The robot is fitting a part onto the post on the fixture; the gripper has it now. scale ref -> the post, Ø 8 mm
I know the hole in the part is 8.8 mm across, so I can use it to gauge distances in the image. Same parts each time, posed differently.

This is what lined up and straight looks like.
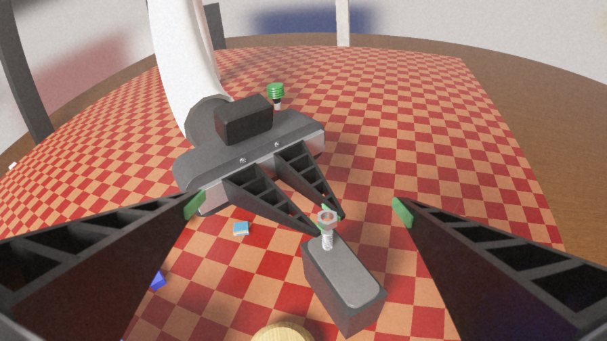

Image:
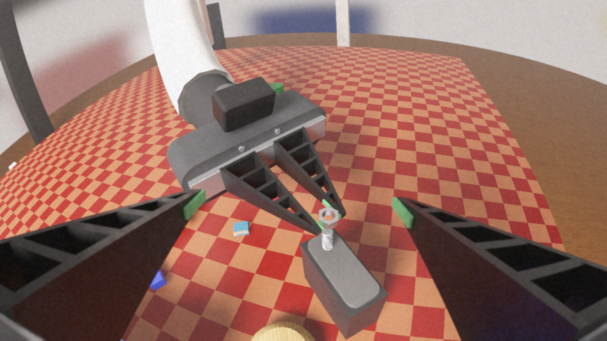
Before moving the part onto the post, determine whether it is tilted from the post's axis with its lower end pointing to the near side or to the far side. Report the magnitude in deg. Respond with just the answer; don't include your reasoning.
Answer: 8° to the far side
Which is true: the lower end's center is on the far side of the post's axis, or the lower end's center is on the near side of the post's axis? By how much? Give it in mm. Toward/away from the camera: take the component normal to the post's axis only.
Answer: 1.5 mm to the far side
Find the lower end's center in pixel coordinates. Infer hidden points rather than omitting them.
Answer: (327, 220)

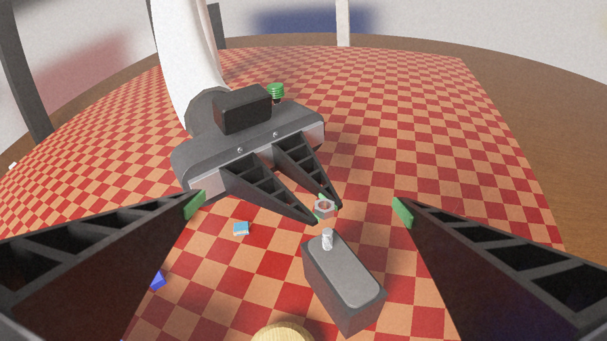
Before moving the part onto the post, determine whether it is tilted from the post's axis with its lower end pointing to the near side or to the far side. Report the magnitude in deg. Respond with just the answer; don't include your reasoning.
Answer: 4° to the near side
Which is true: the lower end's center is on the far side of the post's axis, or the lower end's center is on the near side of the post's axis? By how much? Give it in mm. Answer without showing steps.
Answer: 2.4 mm to the far side
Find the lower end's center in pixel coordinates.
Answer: (323, 212)

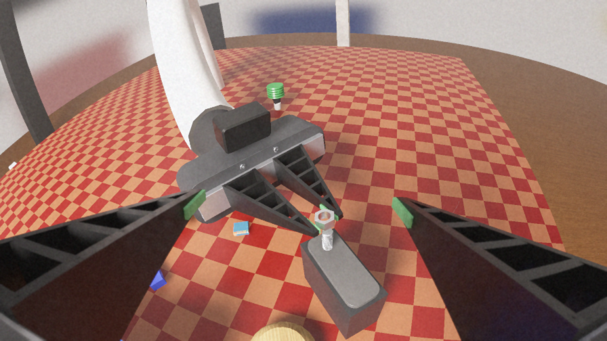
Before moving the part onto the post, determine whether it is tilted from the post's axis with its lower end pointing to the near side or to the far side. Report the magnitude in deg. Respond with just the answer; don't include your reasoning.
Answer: 2° to the near side
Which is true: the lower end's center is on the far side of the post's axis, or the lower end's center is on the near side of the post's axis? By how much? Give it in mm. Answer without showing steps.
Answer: 0.9 mm to the far side
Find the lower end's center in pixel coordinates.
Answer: (325, 222)

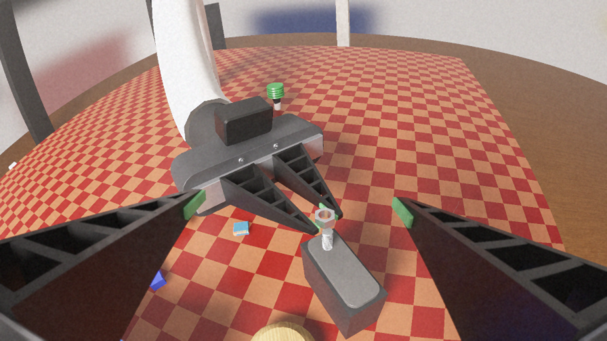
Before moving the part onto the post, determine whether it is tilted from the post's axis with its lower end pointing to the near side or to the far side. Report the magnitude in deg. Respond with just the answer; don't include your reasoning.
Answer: 4° to the near side
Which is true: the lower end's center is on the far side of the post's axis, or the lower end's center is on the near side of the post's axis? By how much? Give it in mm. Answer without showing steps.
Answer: 0.2 mm to the near side
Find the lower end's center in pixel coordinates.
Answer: (324, 221)

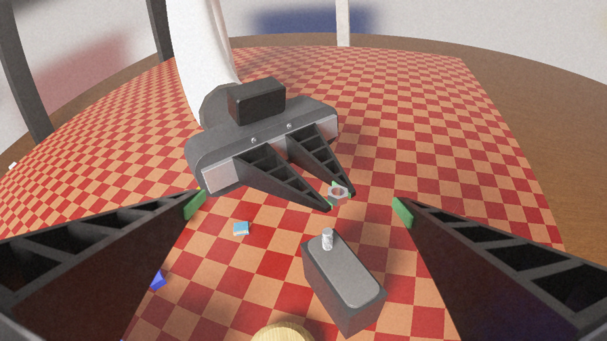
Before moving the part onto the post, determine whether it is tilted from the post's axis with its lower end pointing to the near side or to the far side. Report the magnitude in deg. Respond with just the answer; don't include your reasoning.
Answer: 3° to the near side
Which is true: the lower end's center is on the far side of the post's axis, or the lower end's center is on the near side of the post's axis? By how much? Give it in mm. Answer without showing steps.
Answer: 7.0 mm to the far side
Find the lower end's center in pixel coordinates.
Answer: (337, 199)

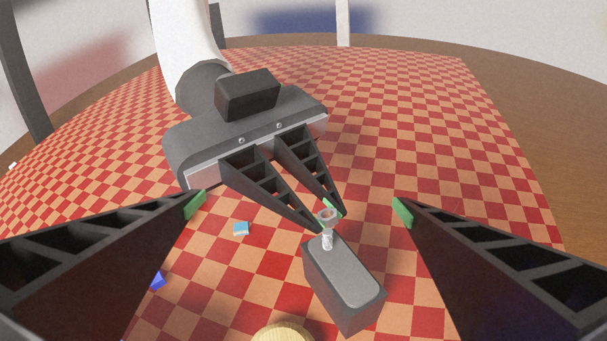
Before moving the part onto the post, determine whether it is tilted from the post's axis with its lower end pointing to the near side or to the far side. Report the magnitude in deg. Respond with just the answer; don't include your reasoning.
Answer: 10° to the near side
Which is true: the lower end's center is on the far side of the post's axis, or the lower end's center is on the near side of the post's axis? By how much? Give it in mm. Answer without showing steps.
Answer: 1.7 mm to the near side
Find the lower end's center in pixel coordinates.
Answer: (329, 221)

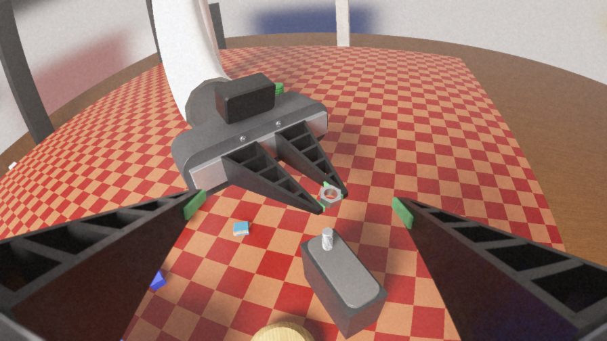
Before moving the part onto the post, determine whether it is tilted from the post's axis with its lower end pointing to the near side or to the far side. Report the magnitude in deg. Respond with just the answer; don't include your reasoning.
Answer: 8° to the far side
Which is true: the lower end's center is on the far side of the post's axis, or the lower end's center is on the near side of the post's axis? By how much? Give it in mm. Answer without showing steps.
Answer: 5.1 mm to the far side
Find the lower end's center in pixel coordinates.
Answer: (329, 200)
